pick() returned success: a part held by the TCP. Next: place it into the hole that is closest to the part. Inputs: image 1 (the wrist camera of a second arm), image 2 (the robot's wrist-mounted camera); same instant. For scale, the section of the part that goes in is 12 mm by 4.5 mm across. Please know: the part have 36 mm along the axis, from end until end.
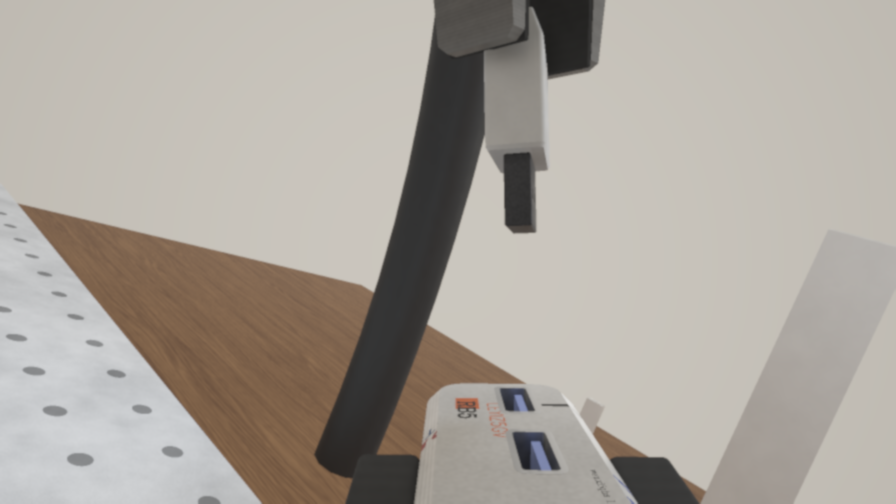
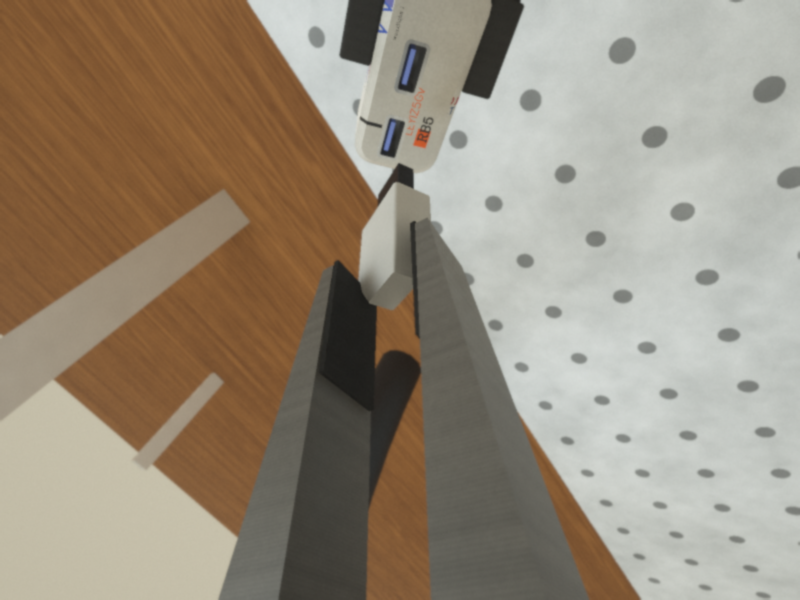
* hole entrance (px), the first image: (516, 399)
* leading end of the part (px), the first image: (521, 229)
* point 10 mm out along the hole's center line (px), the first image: (516, 345)
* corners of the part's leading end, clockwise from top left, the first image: (504, 226), (532, 225), (536, 233), (512, 233)
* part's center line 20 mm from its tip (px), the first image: (519, 116)
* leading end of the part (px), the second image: (395, 182)
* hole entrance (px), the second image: (392, 138)
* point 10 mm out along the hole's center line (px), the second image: (392, 154)
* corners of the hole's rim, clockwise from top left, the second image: (389, 117), (405, 121), (394, 158), (379, 154)
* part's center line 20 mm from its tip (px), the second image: (394, 237)
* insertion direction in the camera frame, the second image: [0.00, -0.71, 0.71]
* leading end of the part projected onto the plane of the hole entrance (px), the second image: (394, 129)
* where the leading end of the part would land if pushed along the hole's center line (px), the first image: (519, 405)
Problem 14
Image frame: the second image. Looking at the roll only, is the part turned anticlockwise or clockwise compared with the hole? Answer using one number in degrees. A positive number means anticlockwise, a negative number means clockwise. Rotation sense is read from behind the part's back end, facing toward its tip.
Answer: -12.5
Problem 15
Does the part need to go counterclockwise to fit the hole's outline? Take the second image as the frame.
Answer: Yes
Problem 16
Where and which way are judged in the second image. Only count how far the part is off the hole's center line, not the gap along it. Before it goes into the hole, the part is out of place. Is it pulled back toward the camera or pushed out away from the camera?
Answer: Pulled back
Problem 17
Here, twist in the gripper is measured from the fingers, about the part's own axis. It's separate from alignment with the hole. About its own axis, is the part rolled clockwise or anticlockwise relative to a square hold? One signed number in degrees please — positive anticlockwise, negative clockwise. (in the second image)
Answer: +30.2
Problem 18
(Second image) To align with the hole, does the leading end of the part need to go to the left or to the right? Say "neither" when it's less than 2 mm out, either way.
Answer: neither
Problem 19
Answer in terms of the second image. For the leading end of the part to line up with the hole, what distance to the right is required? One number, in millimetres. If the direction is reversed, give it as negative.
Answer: -1
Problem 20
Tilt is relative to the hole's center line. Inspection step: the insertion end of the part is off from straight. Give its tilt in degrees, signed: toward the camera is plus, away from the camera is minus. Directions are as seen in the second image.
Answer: 7.9°
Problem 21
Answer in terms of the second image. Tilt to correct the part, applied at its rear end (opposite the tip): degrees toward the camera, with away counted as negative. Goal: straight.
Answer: 7.9°
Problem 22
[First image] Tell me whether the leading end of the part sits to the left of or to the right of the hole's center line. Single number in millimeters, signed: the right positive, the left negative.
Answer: +1
